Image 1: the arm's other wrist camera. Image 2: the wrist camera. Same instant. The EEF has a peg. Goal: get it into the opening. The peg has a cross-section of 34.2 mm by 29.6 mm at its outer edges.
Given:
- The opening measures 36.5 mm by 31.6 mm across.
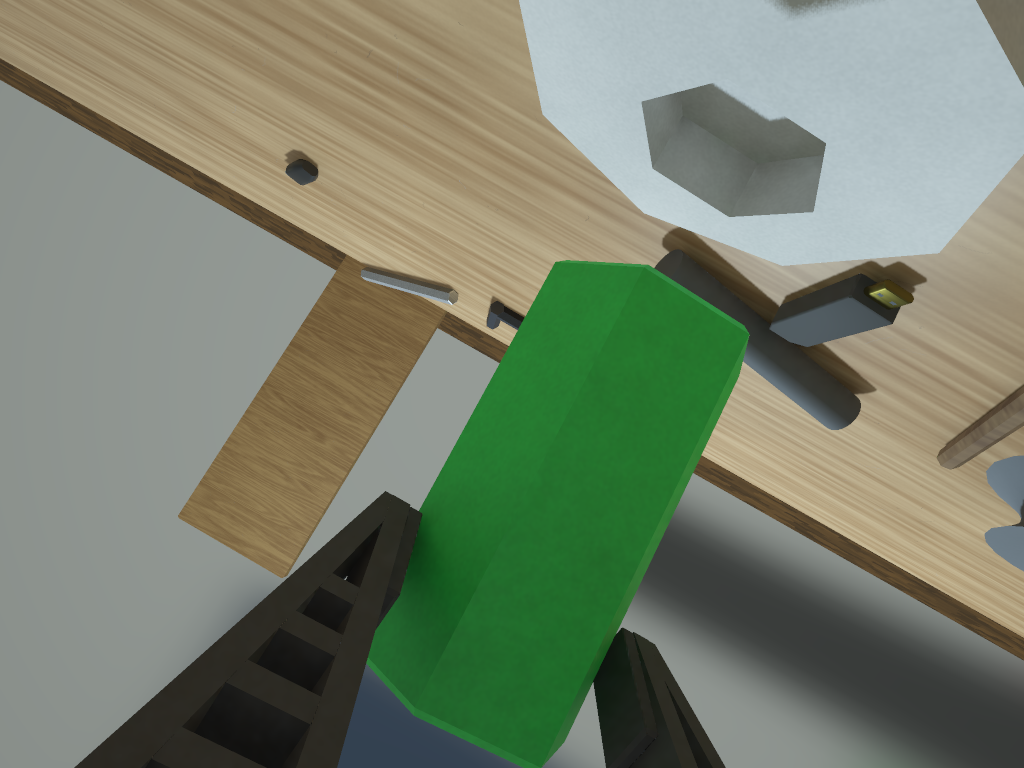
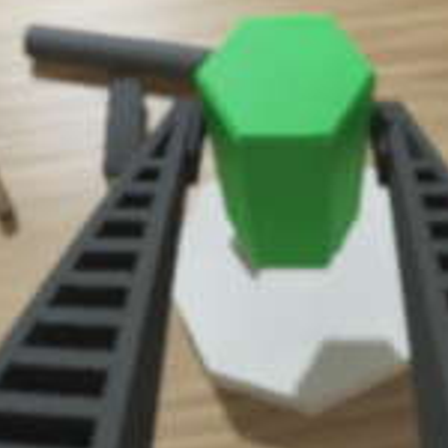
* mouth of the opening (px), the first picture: (728, 157)
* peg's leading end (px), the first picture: (653, 313)
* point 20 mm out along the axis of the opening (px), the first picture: (677, 250)
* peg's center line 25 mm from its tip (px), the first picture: (579, 458)
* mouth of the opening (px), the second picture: (287, 240)
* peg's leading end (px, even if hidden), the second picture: (292, 218)
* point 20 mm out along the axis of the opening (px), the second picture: (287, 211)
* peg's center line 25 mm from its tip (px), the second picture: (290, 170)
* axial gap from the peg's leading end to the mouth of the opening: 36.0 mm
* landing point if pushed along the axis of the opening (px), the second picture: (292, 270)
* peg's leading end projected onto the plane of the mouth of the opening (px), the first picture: (754, 128)

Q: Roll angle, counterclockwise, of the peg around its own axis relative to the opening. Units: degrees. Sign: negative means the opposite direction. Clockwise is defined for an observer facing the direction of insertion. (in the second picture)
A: -5

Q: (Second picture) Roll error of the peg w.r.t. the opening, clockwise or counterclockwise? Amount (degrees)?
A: clockwise, 5 deg

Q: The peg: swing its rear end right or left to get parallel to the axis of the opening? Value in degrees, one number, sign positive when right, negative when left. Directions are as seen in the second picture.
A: 1

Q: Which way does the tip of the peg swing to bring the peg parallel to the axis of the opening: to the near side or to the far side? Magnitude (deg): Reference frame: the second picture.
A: 0 deg

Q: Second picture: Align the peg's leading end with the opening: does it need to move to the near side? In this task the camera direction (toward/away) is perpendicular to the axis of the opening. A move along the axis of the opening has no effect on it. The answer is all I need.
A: no

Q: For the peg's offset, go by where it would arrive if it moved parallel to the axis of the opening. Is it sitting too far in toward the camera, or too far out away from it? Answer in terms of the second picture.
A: Too far in toward the camera
